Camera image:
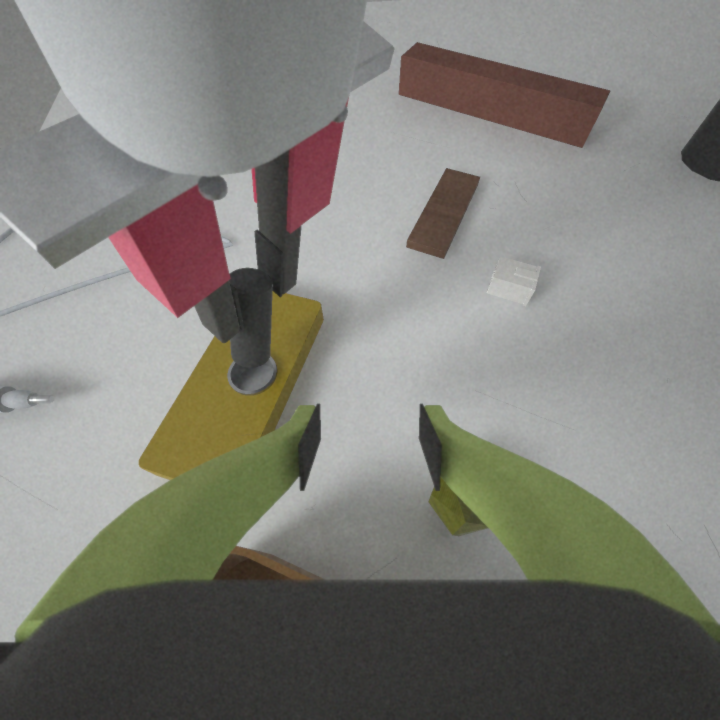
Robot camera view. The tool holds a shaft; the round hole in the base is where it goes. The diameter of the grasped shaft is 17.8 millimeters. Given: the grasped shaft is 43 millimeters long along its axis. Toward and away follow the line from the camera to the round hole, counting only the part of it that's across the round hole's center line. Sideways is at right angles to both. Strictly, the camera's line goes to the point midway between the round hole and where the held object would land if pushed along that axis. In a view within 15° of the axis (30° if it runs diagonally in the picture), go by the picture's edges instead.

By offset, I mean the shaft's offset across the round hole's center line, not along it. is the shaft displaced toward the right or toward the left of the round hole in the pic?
toward the right

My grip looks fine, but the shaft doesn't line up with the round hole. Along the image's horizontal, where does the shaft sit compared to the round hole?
To the right of it.

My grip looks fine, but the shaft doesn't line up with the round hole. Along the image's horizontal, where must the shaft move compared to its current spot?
To the left of it.

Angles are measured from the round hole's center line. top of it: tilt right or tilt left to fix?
left

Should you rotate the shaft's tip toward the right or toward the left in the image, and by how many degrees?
Toward the right, 18°

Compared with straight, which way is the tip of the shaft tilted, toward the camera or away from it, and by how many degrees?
Toward the camera, 6°

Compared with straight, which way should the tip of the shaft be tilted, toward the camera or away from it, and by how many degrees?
Away from the camera, 6°

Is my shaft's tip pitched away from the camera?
No.
